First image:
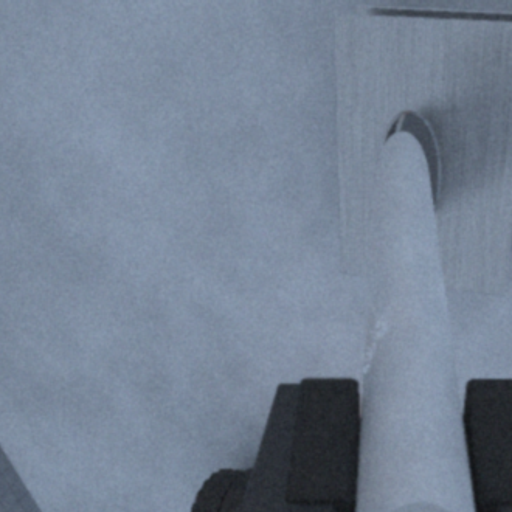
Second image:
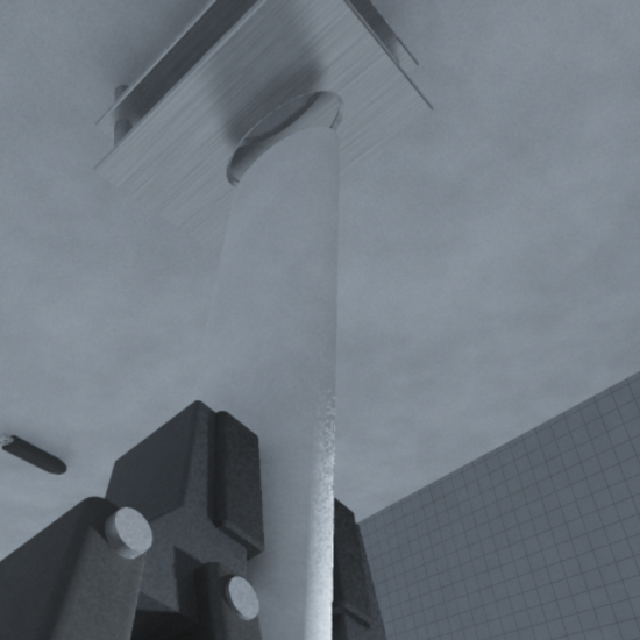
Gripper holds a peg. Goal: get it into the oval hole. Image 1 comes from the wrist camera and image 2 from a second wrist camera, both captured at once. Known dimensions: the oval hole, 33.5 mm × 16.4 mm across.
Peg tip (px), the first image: x=401, y=193
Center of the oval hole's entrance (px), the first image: x=407, y=178
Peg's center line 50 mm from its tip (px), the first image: x=404, y=284
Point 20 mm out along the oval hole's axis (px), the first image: x=387, y=203
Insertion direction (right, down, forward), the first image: [0.28, -0.53, 0.80]
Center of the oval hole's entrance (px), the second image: x=282, y=143
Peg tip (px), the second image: x=283, y=174
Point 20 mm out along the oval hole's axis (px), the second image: x=291, y=199
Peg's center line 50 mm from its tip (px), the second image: x=268, y=304
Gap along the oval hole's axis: 13 mm
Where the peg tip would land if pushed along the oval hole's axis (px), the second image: x=278, y=140
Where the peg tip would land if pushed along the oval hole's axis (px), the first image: x=413, y=178

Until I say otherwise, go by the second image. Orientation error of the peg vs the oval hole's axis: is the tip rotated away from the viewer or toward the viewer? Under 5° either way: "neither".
Away

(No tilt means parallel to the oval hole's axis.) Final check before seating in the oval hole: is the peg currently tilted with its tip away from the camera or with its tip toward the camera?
It is tilted with its tip 13.9° away from the camera.

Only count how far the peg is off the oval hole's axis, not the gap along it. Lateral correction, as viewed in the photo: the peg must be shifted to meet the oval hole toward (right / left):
Right

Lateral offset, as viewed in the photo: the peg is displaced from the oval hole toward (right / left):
Left

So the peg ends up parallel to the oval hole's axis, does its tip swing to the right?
No

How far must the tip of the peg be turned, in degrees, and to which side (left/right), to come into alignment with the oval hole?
7.8 degrees, left

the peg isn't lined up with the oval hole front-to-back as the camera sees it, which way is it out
forward, toward the camera
